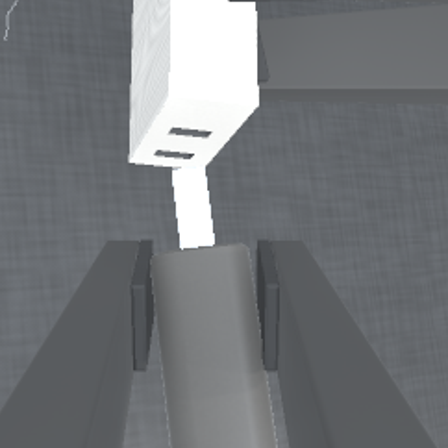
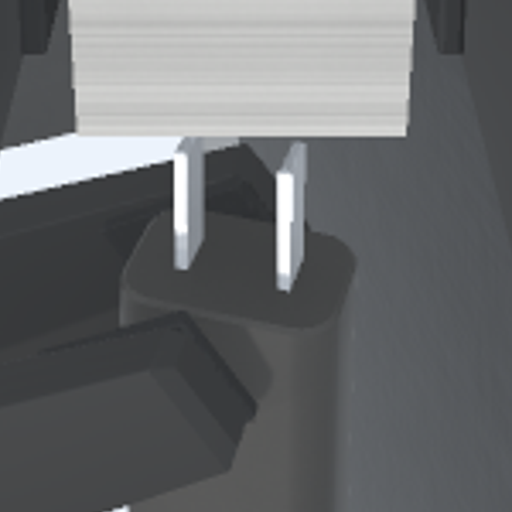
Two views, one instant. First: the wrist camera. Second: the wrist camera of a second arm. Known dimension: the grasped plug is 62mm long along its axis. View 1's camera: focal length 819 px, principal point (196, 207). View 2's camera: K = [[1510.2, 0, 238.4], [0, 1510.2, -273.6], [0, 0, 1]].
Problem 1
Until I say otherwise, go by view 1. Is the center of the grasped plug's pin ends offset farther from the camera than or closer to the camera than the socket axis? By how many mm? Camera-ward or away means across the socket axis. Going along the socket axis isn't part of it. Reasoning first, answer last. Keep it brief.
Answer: View 1: tip at (188, 178), socket at (181, 144)
View 2: tip at (239, 146), socket at (277, 84)
Let g be the gap along the axis, d the offset away from view 1's camera, and s the offset to the right in view 1
s ≈ 1.4 mm
In view 1 it looks 6.8 mm out along the axis: 0.93 g + 0.37 d = 6.8
In view 2 it looks -4.3 mm across the axis (right is positive): 0.97 d - 0.23 s = -4.3
Solving: g = 8.9 mm, d = -4.1 mm
So: closer, 4.1 mm

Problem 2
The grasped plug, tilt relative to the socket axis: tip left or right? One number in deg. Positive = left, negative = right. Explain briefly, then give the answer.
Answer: Tip at (188, 178)
50 mm back along its center line: (221, 437)
If it were straight, that would be at (187, 439)
The difference has a component of 33.9 px right
At about 5.5 px/mm, that's 33.9 / 5.5 = 6.2 mm
Its rear end leans asin(6.2 / 50) = 7° that way, so its tip points left
So: 7

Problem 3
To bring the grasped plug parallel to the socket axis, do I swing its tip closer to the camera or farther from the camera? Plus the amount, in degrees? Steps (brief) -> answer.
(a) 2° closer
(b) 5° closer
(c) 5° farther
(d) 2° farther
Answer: If it were straight, the grasped plug would be seen about 71° from end-on
It's seen about 73° from end-on
Its rear end leans 73 - 71 = 2° farther from the camera, so its tip points closer to the camera
So: d

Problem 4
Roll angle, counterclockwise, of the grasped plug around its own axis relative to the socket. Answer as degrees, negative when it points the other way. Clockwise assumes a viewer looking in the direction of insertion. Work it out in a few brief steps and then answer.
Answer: Across its tip, its midline runs from (172, 180) to (204, 176)
Matched to the socket, that would run from (173, 178) to (203, 177)
So it's rolled about 17° counterclockwise
So: 17

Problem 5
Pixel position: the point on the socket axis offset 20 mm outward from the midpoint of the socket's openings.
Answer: (181, 237)

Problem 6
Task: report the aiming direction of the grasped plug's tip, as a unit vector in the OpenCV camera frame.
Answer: [-0.12, -0.96, 0.26]

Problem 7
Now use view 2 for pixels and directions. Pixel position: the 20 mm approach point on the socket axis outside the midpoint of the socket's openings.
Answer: (275, 214)

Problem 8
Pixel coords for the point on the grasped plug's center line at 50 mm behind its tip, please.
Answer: (239, 476)

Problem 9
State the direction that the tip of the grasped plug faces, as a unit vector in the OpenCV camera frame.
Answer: [0.00, -0.94, -0.34]

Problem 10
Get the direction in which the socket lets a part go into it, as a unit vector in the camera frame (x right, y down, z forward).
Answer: [0.00, -0.89, -0.45]

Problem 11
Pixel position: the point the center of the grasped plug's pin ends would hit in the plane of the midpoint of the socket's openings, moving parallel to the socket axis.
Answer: (239, 86)

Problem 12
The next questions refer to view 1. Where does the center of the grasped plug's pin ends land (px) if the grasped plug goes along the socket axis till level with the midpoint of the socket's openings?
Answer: (188, 136)

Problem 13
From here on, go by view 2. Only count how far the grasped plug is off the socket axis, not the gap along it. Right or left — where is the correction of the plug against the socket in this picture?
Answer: Right

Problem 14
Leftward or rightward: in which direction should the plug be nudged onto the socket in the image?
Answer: Rightward
